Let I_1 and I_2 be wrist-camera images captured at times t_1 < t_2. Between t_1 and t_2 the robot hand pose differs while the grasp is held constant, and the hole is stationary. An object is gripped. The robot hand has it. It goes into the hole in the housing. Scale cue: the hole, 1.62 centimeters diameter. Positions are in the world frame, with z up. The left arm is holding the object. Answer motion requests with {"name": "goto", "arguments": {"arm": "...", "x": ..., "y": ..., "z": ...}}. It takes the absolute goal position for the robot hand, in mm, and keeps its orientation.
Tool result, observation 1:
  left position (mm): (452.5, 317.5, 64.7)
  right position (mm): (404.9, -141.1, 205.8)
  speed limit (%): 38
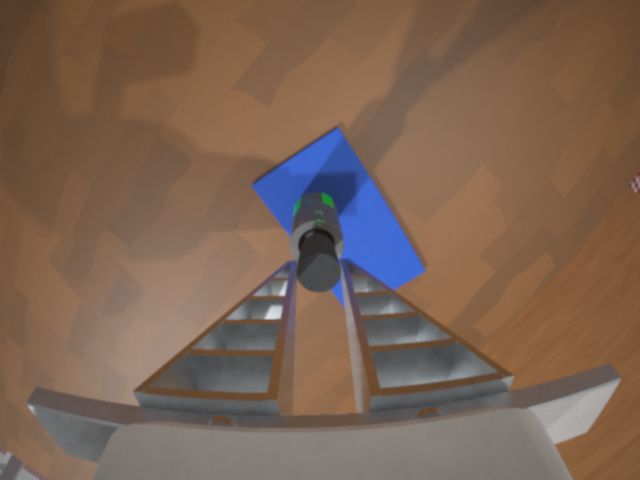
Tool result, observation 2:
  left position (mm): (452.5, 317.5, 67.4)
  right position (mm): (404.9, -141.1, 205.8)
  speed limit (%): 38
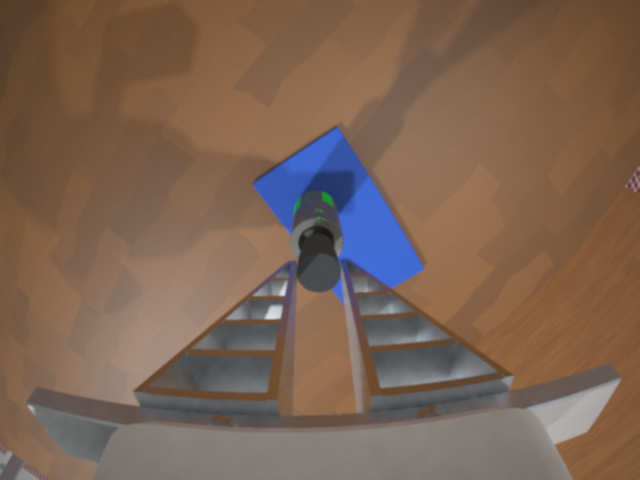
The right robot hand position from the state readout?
(404.9, -141.1, 205.8)
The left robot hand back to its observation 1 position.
{"name": "goto", "arguments": {"arm": "left", "x": 452.5, "y": 317.5, "z": 64.7}}
